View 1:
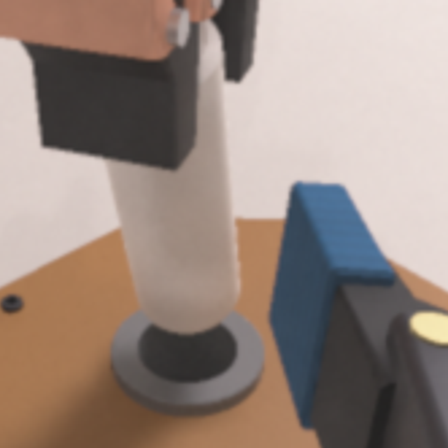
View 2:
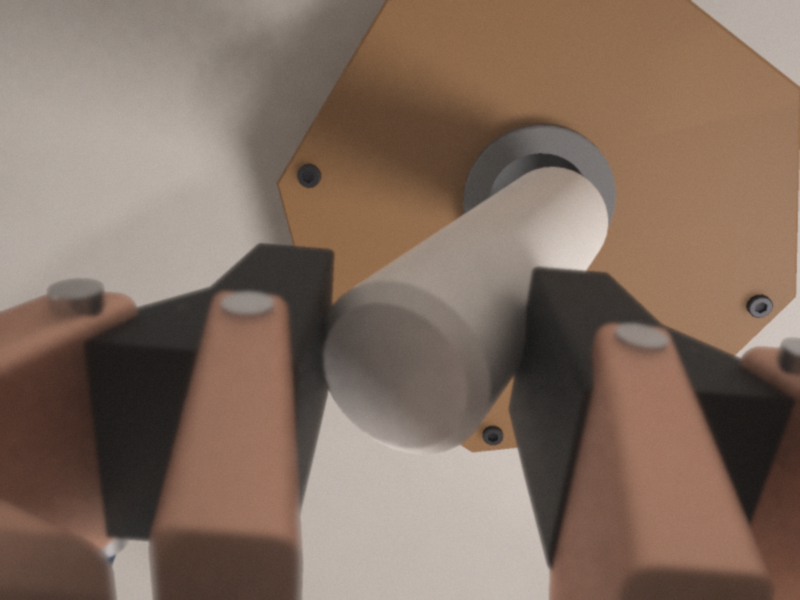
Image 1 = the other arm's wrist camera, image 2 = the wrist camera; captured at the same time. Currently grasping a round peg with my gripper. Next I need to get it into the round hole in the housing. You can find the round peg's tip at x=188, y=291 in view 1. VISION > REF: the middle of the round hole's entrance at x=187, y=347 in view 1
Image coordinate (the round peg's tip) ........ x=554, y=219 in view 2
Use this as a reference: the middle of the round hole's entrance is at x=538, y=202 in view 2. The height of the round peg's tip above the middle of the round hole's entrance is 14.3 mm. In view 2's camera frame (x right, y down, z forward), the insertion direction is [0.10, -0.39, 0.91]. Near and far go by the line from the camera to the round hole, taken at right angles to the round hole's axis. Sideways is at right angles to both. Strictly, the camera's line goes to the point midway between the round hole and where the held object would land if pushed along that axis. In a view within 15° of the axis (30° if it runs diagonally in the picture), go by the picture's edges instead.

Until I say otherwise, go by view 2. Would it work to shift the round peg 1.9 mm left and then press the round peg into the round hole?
Not yet. Swing the round peg's tail end 18° right and 9° away from the camera, pivoting on its tip. Then make that move, and slide it straight in.
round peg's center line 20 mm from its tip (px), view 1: x=180, y=240
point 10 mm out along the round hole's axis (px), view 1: x=188, y=312
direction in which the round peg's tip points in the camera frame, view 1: [0.12, 0.62, 0.78]
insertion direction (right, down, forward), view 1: [0.01, 0.85, 0.53]
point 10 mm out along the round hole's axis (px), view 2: x=542, y=215
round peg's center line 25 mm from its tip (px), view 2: x=519, y=253
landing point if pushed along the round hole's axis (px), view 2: x=547, y=201
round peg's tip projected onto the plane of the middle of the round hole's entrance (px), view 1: x=187, y=341

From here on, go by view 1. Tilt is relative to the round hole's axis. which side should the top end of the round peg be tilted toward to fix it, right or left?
right

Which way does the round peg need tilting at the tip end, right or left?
Left
